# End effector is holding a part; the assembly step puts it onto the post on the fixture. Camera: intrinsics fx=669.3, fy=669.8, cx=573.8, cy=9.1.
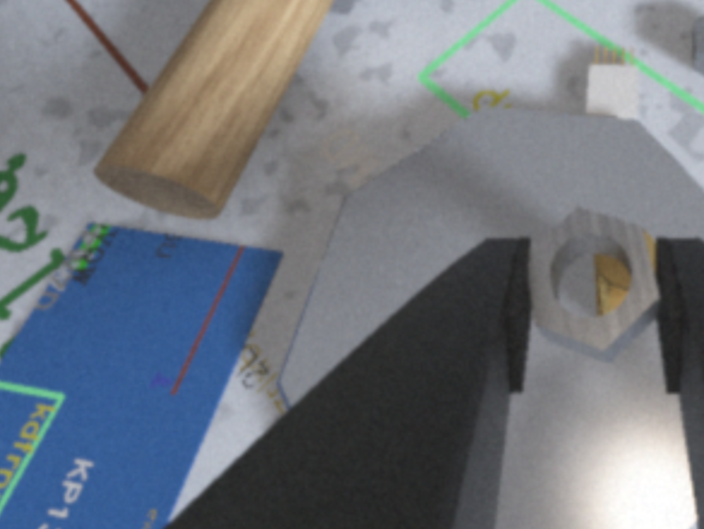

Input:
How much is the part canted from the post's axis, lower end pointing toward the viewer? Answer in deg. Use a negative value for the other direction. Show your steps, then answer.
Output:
If it were straight, the part would be seen about 17° from end-on
It's seen about 16° from end-on
Its back end leans 17 - 16 = 1° toward the viewer, so its lower end points away from the viewer
Final answer: -1
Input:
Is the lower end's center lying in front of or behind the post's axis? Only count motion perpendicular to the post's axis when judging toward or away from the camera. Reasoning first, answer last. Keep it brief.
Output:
Lower end at [596, 292], post at [626, 255]
Gap along the axis ≈ 2.3 mm
Pushed straight on, it lands at [596, 296]
Its miss has a component of 42.1 px toward the viewer
Scale that way ≈ 5.89 px/mm
Offset = 42.1 / 5.89 = 7.1 mm
Final answer: In front
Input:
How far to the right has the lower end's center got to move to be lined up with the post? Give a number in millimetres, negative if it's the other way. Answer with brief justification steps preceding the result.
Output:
Lower end at [596, 292], post at [626, 255]
Gap along the axis ≈ 2.3 mm
Pushed straight on, it lands at [596, 296]
Its miss has a component of 30.6 px to the left
Scale that way ≈ 5.76 px/mm
Offset = 30.6 / 5.76 = 5.3 mm
Final answer: 5.3
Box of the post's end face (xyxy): [594, 223, 659, 288]
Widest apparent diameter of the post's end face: 66 px
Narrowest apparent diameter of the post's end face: 64 px
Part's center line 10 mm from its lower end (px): [590, 274]
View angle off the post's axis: 20°
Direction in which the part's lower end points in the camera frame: [0.11, 0.62, 0.78]
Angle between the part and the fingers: 53°
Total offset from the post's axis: 8.9 mm
